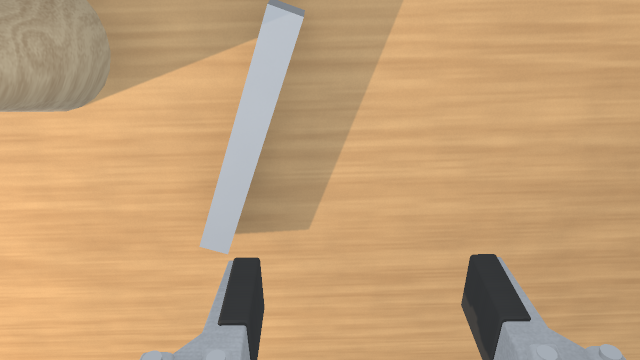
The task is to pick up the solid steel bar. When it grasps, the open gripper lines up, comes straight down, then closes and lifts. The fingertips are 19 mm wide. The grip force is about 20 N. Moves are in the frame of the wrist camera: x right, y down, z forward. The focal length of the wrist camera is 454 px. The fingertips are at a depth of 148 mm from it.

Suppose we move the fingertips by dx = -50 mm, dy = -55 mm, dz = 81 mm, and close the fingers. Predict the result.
It's held firmly, and lifts cleanly.

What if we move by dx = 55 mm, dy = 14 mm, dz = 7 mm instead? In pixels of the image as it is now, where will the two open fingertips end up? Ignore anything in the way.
[426, 321] and [619, 318]

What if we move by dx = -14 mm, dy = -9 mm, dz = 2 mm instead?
[222, 254] and [422, 252]
